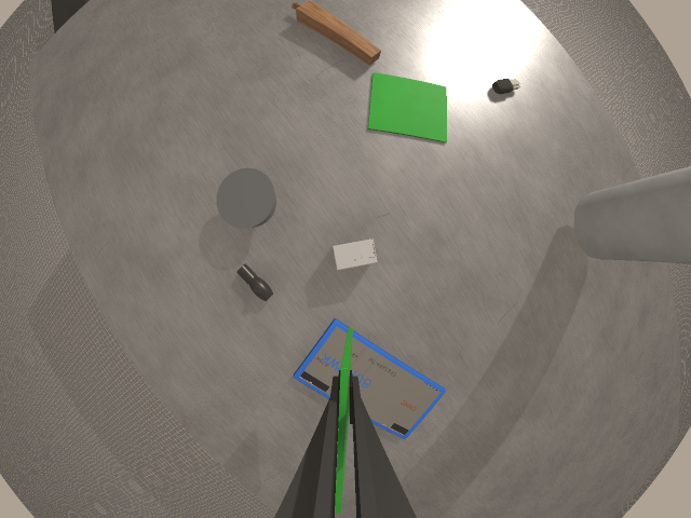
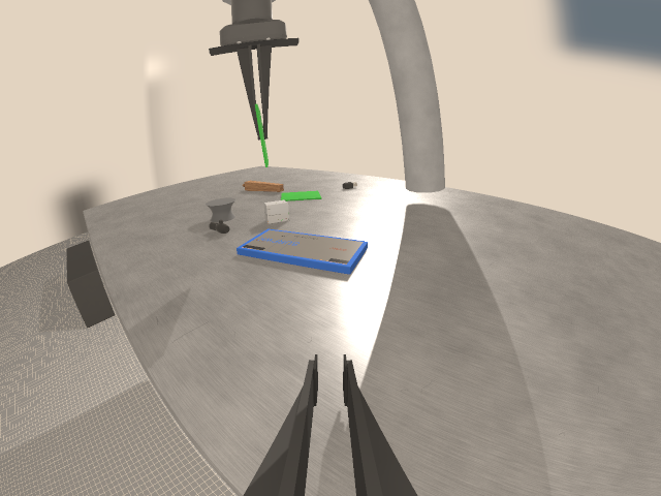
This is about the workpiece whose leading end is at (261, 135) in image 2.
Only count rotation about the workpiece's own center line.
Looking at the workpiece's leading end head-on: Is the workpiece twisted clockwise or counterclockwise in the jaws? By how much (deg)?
counterclockwise, 3°
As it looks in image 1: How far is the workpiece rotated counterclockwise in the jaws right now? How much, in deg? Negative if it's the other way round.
-3
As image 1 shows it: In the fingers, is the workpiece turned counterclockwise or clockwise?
clockwise
